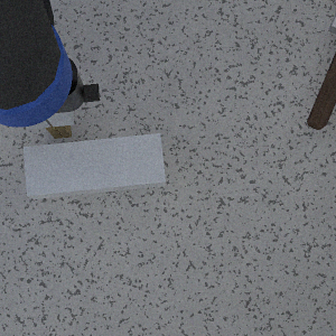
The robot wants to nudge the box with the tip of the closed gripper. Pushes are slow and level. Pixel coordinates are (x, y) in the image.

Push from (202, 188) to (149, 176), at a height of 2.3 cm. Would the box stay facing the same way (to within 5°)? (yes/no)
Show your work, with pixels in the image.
In the image, it goes mostly left.
The center of mass is at (96, 167).
The push's line passes through the center of mass.
Pushing left, through the center of mass, slides it with almost no turn.
Answer: yes
